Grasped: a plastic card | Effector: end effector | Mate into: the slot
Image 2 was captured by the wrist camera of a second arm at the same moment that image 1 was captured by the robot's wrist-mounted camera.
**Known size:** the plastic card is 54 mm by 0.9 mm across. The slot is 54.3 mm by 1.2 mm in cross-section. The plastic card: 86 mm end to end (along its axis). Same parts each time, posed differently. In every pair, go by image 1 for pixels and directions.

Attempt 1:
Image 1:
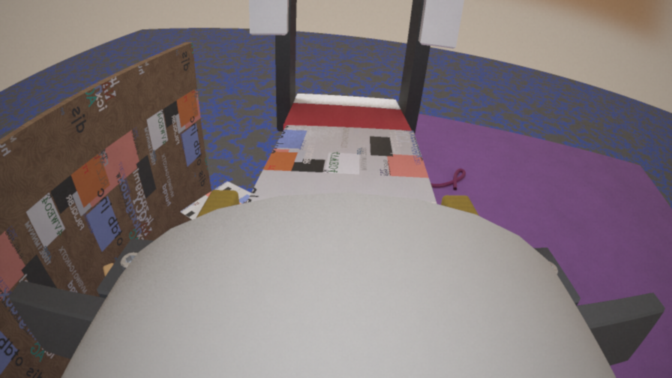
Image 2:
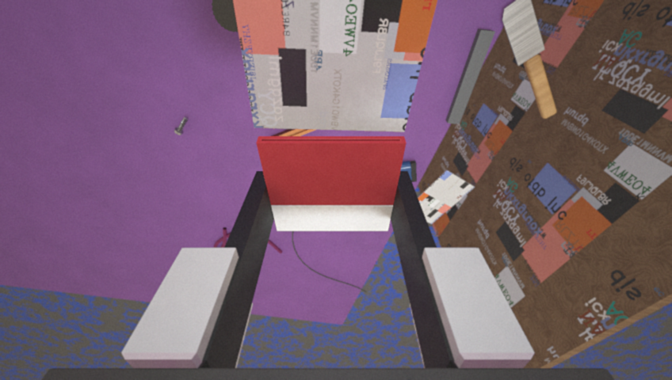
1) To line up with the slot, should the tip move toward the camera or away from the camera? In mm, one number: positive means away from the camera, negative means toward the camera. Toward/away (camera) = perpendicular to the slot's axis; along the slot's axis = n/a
+4.8
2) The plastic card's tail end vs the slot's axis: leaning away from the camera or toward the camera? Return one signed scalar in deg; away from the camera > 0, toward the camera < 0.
+1
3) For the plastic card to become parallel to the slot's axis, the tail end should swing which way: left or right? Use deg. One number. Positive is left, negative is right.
-3
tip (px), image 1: (349, 128)
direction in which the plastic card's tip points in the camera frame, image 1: [0.05, -0.50, 0.86]

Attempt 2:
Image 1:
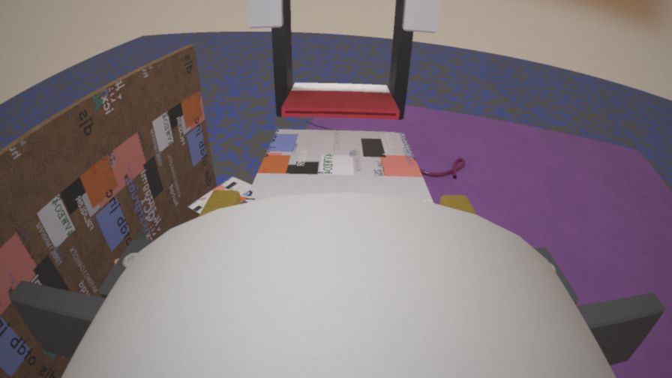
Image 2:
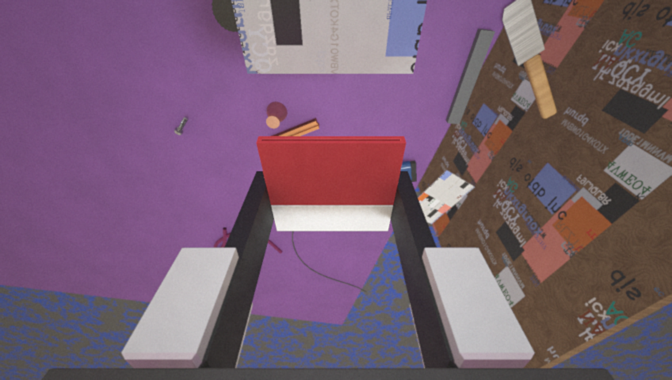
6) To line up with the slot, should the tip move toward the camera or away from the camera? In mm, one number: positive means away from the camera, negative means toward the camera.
0.0
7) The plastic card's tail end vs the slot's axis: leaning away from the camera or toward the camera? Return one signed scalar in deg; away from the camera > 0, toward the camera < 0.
0
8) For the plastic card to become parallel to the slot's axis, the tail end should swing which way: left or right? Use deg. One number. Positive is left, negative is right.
0
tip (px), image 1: (340, 131)
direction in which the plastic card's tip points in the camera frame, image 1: [0.00, -0.49, 0.87]
